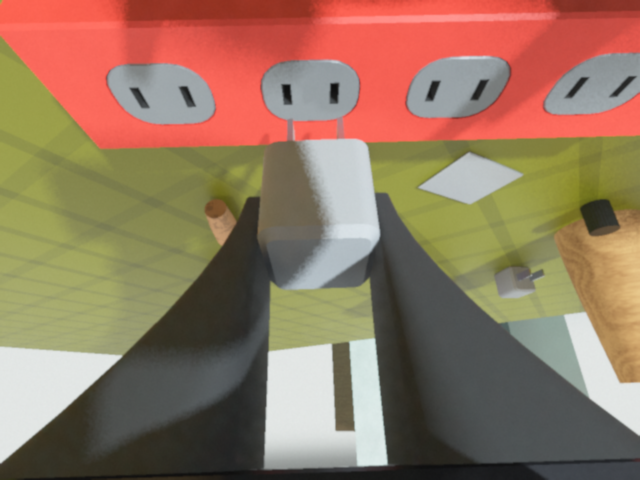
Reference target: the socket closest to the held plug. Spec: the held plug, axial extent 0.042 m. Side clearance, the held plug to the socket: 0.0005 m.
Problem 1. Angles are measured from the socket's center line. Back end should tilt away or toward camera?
away
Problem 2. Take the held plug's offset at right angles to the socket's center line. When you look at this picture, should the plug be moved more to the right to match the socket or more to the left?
left
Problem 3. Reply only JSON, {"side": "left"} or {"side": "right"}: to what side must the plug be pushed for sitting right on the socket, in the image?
{"side": "left"}
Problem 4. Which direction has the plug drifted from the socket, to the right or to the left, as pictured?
It has drifted to the right.
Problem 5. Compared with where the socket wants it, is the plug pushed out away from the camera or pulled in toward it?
Pushed out
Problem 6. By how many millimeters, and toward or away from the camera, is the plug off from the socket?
2 mm away from the camera.
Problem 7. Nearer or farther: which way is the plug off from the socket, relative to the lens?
Farther
